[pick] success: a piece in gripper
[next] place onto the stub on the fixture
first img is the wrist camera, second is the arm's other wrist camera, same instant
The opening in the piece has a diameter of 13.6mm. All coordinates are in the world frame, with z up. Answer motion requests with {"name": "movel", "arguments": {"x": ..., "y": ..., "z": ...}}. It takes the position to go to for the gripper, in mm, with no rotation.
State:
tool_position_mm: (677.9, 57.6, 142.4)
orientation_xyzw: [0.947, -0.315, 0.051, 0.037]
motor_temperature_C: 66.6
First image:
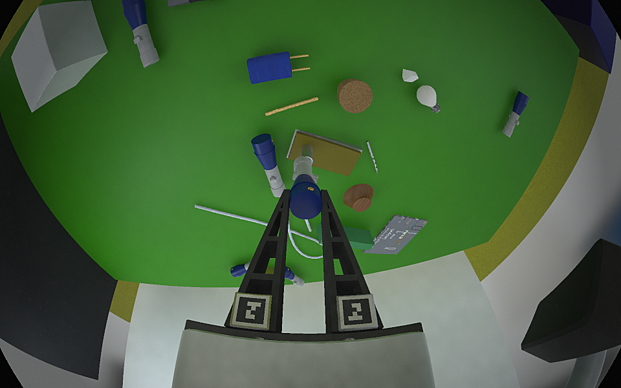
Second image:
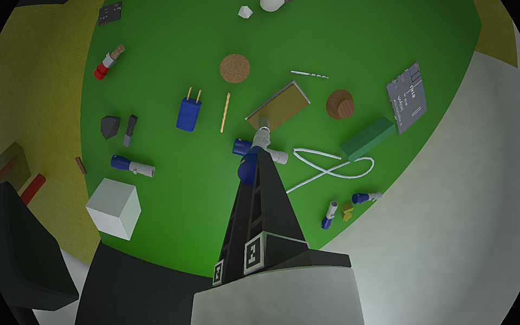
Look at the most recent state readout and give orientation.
[0.947, -0.315, 0.051, 0.037]
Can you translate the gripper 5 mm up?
{"name": "movel", "arguments": {"x": 677.9, "y": 57.6, "z": 147.4}}
